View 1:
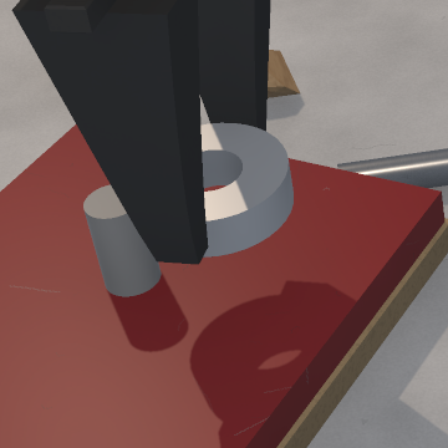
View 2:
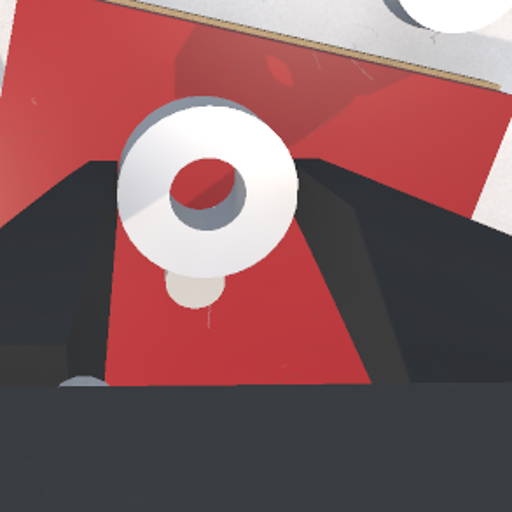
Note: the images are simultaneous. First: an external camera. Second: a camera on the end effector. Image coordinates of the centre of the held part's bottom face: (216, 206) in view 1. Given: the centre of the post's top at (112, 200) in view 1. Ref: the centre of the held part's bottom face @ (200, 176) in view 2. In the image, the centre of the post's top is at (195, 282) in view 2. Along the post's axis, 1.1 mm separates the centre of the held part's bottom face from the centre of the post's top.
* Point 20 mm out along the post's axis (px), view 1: (94, 134)
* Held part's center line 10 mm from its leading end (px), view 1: (209, 173)
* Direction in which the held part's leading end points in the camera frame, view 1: [0.07, 0.79, 0.60]
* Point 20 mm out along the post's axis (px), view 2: (204, 338)
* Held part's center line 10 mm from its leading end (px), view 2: (207, 192)
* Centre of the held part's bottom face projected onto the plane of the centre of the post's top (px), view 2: (200, 174)
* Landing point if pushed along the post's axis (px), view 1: (216, 209)
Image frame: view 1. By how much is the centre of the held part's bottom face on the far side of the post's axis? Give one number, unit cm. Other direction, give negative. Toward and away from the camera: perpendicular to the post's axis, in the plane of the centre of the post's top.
-1.42
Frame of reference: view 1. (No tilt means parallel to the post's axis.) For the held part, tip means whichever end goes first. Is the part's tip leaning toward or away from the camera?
It's leaning away from the camera.
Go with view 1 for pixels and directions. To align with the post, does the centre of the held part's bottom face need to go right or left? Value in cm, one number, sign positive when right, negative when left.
-2.40
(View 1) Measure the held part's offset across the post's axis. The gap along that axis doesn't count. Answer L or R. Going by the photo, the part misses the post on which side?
R
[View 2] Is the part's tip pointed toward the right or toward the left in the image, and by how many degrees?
Toward the left, 2.3°
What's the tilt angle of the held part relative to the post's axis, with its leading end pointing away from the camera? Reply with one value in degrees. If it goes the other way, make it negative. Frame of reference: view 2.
1.7
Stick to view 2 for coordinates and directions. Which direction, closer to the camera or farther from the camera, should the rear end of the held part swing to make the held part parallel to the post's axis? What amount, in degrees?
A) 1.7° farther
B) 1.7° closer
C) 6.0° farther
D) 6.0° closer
A
